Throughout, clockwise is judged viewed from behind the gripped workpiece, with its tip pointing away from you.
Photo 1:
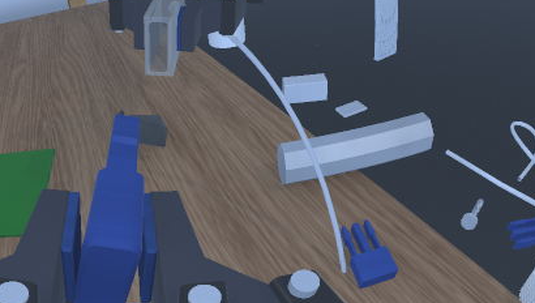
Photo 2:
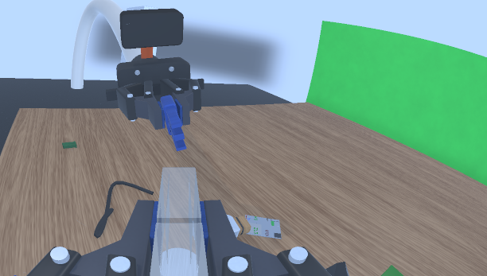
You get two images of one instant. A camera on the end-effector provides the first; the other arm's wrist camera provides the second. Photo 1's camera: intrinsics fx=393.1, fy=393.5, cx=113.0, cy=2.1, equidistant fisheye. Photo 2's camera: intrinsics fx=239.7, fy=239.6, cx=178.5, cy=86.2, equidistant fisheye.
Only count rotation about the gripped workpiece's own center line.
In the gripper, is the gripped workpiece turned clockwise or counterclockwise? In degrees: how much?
7.4° clockwise

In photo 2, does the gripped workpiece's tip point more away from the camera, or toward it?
Toward
